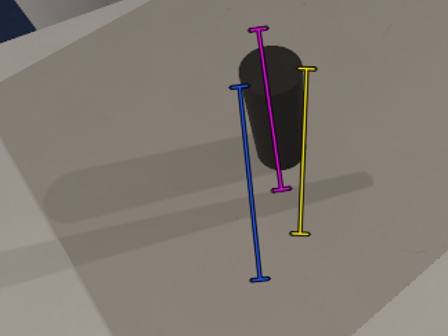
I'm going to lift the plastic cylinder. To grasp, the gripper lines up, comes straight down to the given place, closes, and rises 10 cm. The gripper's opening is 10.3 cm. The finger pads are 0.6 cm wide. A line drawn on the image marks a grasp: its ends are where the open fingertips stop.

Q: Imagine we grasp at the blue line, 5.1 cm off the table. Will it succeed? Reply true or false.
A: false
